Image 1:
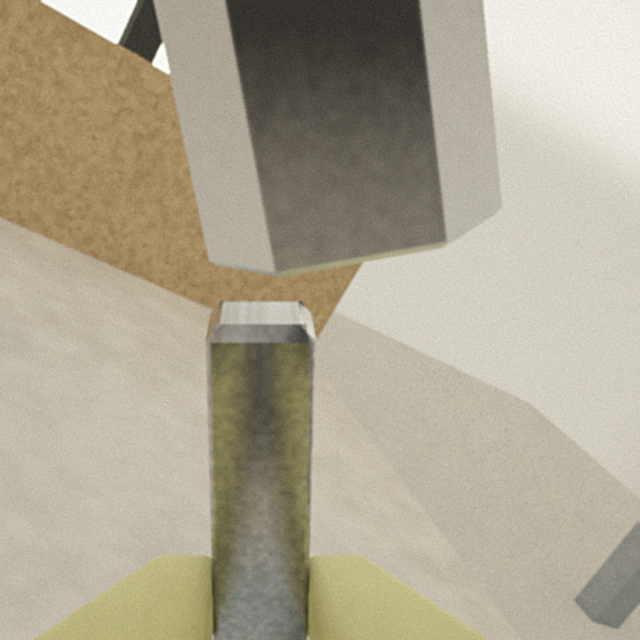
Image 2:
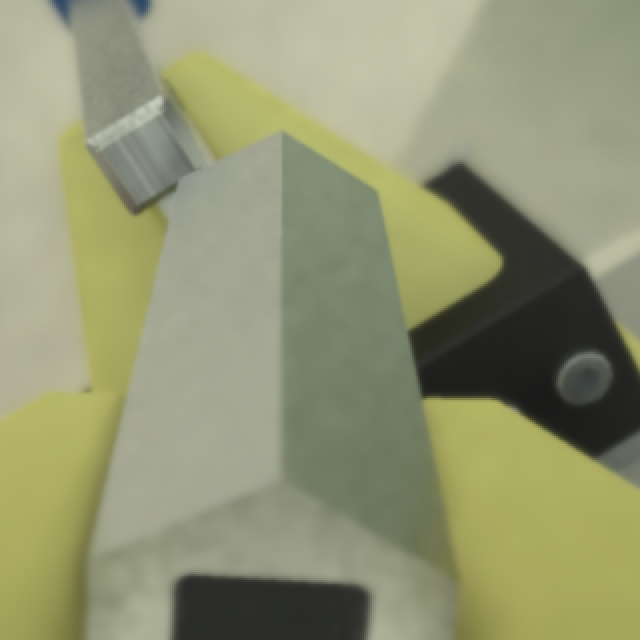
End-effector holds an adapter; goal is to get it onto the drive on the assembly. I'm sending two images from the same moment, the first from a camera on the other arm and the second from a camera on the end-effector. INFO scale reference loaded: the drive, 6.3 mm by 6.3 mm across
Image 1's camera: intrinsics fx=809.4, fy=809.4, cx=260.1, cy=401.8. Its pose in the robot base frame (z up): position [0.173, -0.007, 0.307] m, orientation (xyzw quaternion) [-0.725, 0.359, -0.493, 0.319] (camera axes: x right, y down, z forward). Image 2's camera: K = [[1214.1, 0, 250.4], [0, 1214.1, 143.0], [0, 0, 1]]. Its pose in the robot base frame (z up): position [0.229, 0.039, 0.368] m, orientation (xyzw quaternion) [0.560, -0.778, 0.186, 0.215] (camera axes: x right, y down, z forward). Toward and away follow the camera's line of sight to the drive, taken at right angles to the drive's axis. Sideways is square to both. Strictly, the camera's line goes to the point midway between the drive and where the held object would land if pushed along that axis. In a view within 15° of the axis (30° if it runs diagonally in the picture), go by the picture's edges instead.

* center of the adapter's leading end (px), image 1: x=353, y=240
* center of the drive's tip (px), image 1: x=260, y=312
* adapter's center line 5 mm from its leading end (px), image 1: x=337, y=135
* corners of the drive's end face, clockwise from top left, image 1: x=218, y=300, x=302, y=300, x=306, y=325, x=214, y=325
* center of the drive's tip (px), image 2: x=149, y=159
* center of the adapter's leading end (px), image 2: x=274, y=236
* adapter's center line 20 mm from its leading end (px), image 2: x=272, y=394
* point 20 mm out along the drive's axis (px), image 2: x=182, y=266
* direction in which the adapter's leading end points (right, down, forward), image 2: [0.03, -0.31, 0.95]
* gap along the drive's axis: 5.7 mm
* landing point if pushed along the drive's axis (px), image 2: x=259, y=208
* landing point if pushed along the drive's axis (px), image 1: x=348, y=350
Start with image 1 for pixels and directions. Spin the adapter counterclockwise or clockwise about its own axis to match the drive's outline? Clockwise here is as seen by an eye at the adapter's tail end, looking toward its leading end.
counterclockwise
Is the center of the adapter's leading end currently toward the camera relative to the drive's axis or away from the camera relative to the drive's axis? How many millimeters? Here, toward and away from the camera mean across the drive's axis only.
6.8 mm toward
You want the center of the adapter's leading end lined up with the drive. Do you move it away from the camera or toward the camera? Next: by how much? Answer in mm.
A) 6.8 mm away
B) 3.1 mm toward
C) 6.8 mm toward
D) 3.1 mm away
A
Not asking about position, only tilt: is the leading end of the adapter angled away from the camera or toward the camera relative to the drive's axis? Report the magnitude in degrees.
2 degrees toward
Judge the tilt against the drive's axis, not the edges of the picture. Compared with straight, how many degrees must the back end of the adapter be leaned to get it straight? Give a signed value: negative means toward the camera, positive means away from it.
-2°
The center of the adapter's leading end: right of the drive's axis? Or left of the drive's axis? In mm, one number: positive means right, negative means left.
4.9
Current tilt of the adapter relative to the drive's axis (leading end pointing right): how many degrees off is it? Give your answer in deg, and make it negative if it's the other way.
11
